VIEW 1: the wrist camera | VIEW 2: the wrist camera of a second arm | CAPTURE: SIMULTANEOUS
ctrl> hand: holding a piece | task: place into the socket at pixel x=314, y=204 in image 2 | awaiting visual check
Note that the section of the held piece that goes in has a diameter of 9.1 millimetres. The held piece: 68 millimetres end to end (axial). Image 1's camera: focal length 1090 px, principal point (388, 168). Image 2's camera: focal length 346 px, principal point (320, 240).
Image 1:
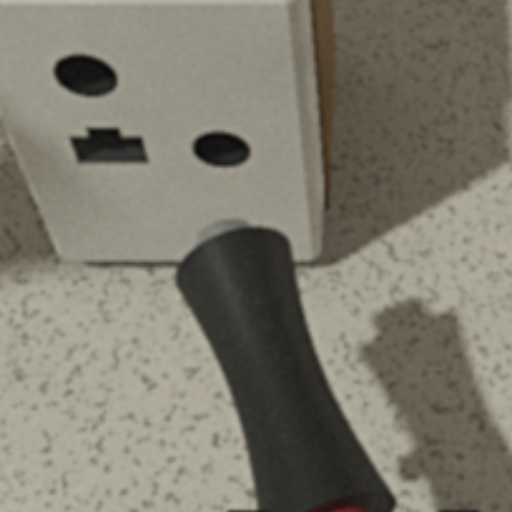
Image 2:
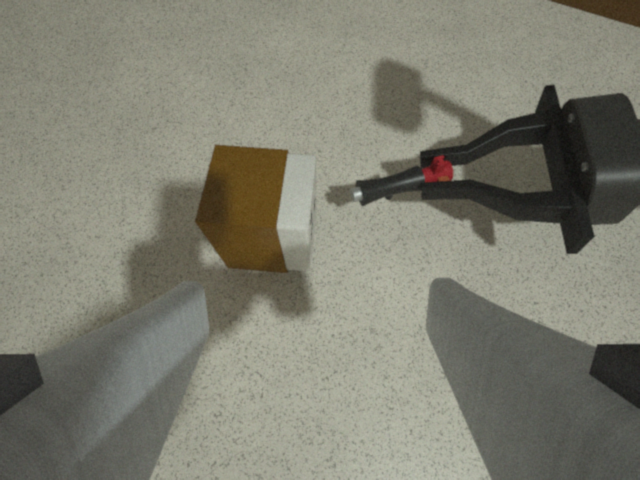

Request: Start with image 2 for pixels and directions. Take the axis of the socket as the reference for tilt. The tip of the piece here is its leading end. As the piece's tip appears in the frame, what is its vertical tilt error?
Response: Tip tilted down

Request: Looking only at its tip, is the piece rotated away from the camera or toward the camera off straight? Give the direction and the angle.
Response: Toward the camera, 12°

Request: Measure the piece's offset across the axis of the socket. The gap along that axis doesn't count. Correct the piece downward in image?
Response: Yes

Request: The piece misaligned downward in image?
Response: No

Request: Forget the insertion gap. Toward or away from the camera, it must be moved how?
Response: Away from the camera

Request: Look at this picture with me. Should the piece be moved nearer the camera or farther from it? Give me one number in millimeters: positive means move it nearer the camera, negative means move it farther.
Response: -6.1 mm

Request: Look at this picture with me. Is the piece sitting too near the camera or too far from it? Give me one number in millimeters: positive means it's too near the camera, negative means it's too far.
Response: +6.1 mm
